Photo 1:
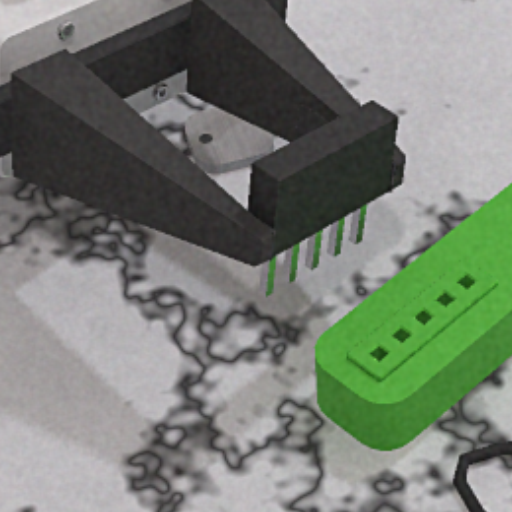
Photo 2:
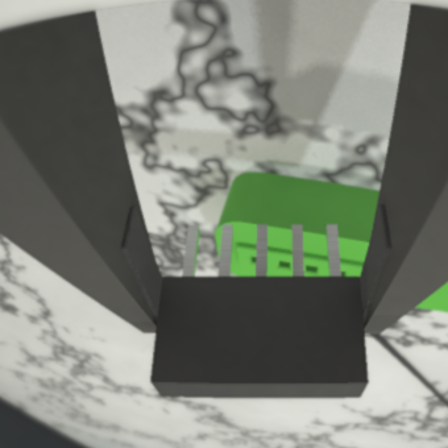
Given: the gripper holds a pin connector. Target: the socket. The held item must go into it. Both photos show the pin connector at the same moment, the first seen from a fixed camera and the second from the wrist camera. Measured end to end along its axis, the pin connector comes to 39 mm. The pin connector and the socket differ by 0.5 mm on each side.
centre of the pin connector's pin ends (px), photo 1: [311, 266]
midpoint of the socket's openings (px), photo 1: [423, 316]
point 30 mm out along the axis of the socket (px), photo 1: [424, 233]
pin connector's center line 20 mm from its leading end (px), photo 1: [319, 203]
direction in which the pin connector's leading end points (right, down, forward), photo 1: [-0.08, 0.75, 0.66]
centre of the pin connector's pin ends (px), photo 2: [262, 227]
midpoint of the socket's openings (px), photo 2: [311, 270]
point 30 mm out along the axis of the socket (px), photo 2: [292, 367]
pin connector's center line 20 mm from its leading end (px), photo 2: [260, 303]
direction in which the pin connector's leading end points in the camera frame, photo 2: [0.00, -0.88, 0.48]
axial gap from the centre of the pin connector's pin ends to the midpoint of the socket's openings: 7.7 mm
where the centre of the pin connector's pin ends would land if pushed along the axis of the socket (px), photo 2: [269, 202]
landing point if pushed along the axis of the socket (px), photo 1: [312, 286]

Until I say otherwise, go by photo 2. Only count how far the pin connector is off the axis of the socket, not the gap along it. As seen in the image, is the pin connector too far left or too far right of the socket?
Too far left

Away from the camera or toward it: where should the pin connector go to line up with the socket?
Away from it

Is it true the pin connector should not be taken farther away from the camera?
No

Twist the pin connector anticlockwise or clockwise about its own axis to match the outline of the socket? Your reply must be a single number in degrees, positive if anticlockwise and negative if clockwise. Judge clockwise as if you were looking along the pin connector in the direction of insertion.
0

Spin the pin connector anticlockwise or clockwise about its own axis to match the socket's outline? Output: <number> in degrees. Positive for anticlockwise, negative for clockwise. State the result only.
0

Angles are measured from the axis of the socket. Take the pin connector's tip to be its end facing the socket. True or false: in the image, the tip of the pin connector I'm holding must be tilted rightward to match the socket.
True

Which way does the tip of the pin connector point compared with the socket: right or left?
Left

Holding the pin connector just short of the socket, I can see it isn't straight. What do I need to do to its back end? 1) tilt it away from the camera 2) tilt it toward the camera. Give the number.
1

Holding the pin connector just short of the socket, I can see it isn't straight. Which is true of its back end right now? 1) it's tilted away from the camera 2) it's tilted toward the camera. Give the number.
2
